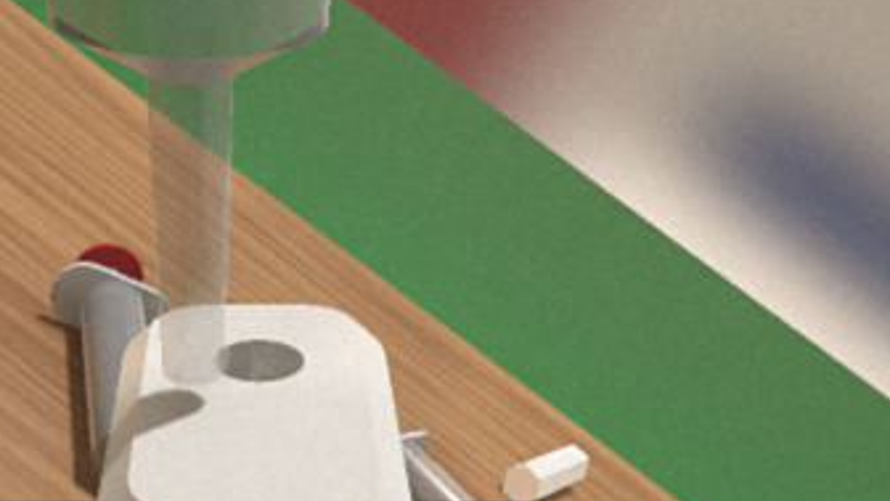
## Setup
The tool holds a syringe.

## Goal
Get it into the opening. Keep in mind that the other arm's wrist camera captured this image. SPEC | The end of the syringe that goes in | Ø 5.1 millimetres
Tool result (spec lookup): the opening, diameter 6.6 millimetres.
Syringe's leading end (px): (192, 371)
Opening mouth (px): (258, 360)
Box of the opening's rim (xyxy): [213, 339, 304, 382]
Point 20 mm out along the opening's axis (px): (259, 72)
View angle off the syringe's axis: 60 deg
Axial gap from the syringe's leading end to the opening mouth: 2.0 mm
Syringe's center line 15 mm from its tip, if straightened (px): (185, 149)
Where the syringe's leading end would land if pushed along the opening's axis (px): (193, 396)
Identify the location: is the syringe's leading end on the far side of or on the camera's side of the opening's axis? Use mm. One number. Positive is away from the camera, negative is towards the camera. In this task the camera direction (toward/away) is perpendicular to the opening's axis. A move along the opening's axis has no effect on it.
-5.2
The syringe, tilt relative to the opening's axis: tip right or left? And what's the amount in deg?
1 deg left
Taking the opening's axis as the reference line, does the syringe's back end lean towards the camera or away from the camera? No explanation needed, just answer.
Towards
